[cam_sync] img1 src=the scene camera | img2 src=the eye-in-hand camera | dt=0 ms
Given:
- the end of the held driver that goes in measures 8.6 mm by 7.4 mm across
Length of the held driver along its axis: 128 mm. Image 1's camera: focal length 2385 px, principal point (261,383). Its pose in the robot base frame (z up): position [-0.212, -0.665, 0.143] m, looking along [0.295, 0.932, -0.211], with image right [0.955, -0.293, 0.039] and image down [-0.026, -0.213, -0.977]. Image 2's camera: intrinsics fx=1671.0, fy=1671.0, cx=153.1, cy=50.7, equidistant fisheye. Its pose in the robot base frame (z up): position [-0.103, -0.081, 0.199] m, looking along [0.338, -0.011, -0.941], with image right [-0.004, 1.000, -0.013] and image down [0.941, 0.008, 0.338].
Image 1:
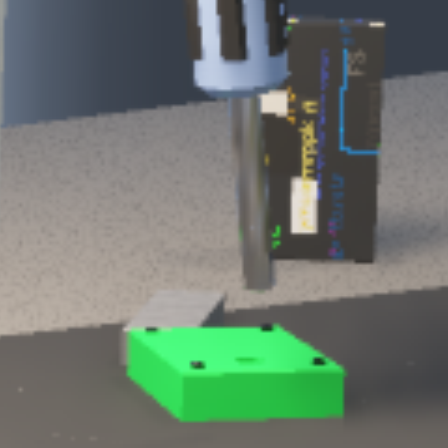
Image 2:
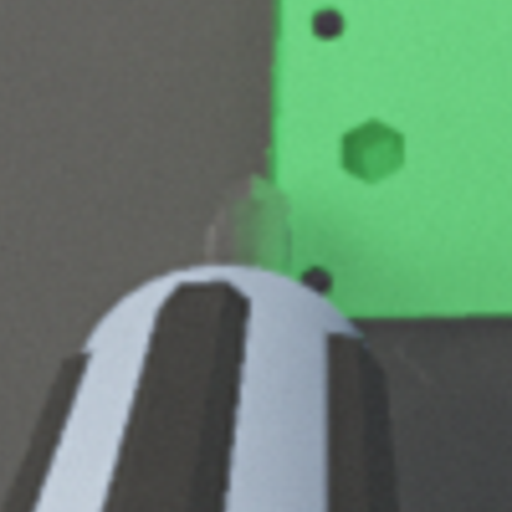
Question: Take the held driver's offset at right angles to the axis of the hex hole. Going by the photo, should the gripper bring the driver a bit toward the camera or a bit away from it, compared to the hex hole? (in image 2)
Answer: A bit away from the camera, 6 mm.

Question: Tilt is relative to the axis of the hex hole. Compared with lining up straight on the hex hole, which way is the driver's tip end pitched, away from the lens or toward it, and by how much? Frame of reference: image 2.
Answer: Away from the lens, 10°

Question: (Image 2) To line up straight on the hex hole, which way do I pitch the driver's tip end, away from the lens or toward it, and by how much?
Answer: Toward the lens, 10°

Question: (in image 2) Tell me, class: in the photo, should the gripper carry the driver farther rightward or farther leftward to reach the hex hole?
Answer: It should carry it farther rightward.

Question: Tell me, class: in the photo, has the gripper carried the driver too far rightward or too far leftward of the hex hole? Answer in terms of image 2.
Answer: It has carried it too far leftward.

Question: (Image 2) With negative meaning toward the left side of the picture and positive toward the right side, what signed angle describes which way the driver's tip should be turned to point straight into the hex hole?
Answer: -3°

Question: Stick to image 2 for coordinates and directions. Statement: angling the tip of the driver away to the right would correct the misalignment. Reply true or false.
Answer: false

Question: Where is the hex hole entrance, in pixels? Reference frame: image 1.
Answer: (249,361)

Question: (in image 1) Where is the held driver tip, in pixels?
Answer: (260,287)

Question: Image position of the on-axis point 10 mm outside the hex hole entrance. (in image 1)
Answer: (251,324)

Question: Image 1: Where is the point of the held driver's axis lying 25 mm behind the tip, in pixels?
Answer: (252,195)

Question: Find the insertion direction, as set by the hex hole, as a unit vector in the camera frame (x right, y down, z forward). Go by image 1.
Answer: [-0.04, 0.98, 0.21]

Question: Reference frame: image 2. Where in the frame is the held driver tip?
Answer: (253,210)

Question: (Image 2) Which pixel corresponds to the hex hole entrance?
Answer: (372,151)

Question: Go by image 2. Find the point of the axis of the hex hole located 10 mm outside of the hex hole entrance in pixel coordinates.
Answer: (381,185)

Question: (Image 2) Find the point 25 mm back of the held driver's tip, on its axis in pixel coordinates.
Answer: (244,285)

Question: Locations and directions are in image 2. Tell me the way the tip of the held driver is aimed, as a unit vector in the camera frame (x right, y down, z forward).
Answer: [0.09, -0.19, 0.98]

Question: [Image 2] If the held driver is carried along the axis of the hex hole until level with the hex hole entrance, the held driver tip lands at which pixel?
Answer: (245,130)

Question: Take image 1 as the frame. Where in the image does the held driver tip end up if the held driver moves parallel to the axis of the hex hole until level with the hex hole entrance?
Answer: (257,373)
